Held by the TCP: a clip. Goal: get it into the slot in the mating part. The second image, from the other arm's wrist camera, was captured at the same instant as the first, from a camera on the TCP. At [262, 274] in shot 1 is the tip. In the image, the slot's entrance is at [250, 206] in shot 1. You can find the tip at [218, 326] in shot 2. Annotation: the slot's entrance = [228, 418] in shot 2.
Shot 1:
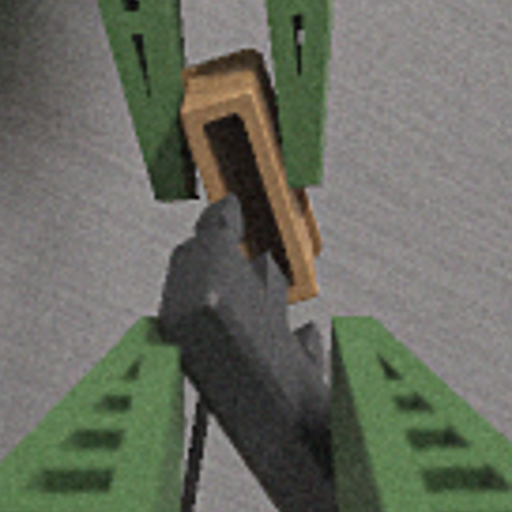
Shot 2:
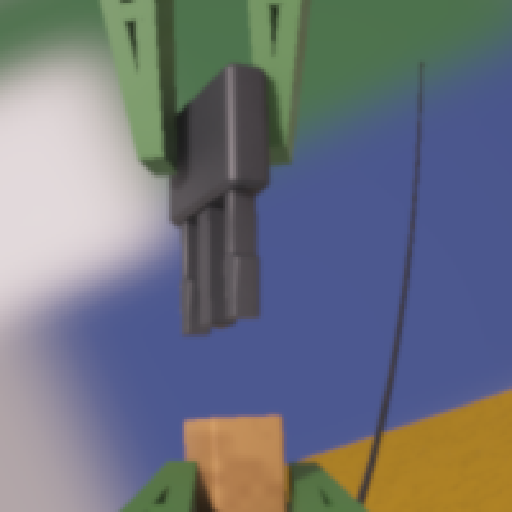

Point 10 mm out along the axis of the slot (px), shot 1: [249, 229]
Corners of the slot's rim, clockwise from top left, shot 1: [200, 123], [240, 111], [298, 286], [259, 298]
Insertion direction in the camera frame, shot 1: [-0.02, -0.26, 0.96]
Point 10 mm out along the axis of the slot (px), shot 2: [226, 355]
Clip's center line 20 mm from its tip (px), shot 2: [216, 207]
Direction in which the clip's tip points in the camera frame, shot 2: [0.02, 1.00, -0.07]
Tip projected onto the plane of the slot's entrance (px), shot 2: [222, 419]
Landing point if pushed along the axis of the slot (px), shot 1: [262, 237]
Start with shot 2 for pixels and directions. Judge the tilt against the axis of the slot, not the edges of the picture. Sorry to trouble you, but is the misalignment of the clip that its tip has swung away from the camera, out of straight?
No
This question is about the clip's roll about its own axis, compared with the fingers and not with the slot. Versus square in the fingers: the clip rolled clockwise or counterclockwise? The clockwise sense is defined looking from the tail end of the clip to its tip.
Counterclockwise
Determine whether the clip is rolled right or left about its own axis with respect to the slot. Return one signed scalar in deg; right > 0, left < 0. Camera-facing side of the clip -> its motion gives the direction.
13.0
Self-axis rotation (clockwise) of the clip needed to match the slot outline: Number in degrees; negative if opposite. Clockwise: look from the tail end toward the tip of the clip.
13.0
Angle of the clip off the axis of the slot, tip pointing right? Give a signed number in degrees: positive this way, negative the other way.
-1.2
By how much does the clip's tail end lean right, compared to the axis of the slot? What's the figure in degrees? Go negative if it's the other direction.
1.2
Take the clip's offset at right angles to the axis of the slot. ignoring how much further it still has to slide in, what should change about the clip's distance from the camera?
make it closer
